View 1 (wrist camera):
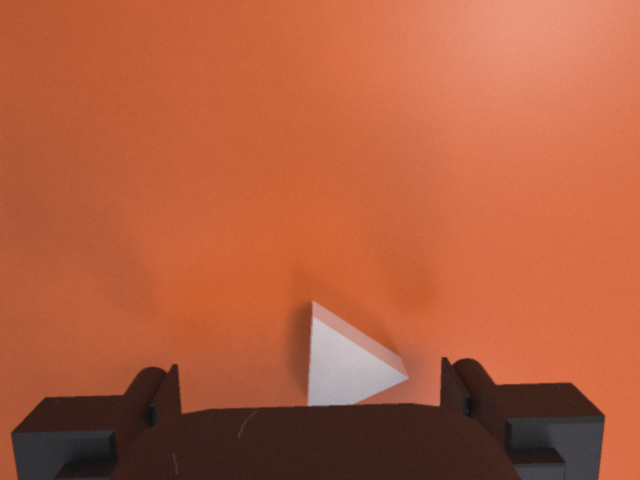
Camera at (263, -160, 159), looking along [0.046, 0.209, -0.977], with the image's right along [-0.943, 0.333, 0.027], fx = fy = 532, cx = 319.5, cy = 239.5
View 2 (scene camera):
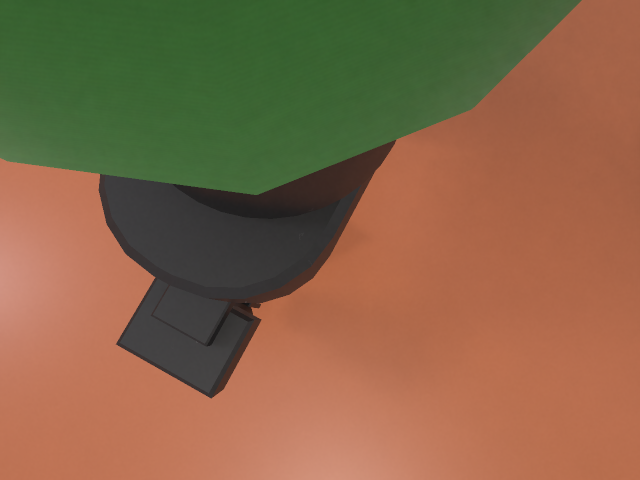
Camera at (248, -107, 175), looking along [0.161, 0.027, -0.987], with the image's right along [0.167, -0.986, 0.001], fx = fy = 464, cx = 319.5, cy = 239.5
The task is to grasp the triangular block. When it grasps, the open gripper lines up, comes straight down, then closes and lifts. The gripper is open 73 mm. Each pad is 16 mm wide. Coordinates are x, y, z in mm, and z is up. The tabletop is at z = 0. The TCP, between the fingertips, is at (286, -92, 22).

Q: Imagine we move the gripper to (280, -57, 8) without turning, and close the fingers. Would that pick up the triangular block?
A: No.

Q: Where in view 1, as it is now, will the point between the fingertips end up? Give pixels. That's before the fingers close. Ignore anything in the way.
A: (362, 453)

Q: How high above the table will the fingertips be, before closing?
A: 8 mm

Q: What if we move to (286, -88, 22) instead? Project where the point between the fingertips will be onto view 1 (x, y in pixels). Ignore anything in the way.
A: (314, 399)
